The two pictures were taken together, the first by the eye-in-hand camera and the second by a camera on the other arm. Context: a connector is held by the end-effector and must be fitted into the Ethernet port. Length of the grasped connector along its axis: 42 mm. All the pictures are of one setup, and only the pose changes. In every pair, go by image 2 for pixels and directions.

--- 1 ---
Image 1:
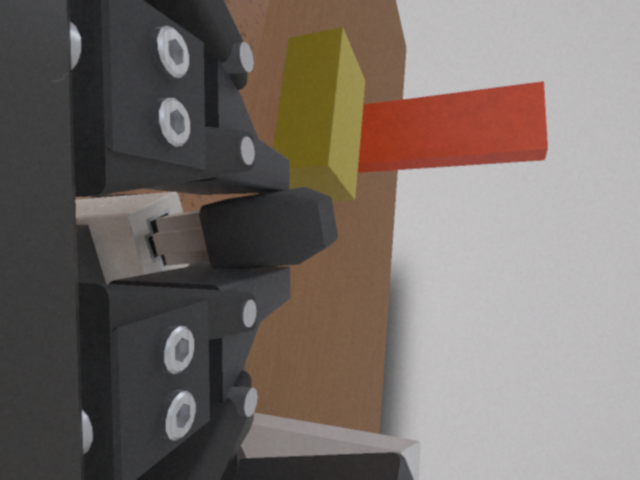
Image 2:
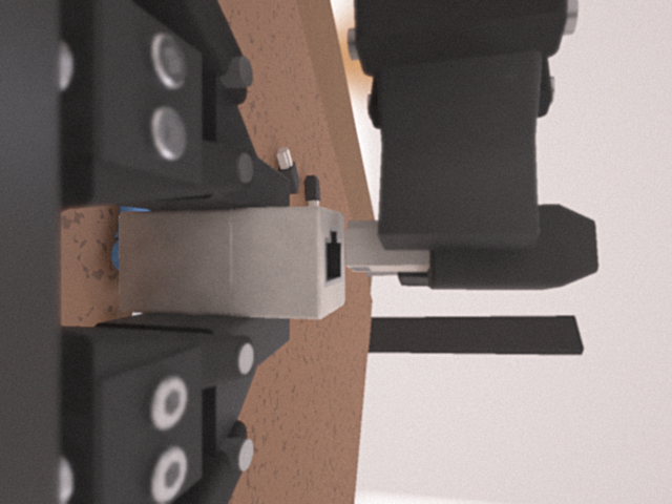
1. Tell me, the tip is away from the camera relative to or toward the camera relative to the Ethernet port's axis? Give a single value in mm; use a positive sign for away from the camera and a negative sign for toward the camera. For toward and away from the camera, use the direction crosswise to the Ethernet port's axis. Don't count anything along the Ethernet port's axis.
0.6
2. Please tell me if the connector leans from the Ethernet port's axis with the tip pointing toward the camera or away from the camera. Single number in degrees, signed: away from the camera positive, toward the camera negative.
-4

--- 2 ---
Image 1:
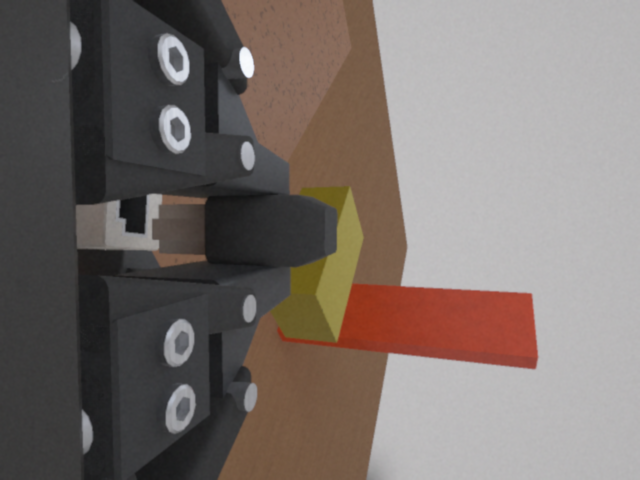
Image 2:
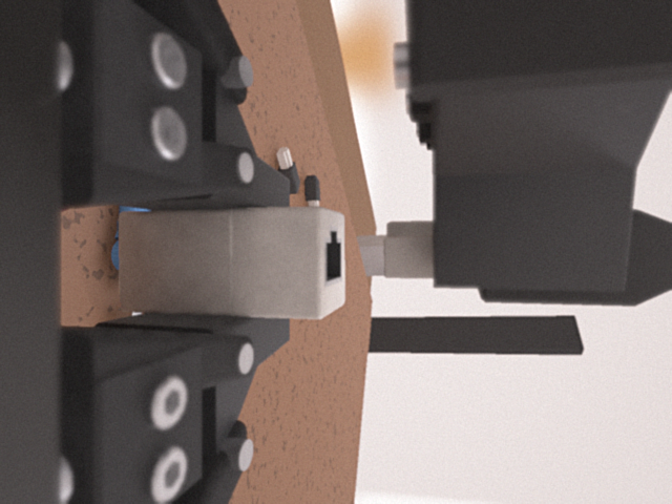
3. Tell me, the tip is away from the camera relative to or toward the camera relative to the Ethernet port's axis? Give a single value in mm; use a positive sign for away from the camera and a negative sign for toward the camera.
-5.0
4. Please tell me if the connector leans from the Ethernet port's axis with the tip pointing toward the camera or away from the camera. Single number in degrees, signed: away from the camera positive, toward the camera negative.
1
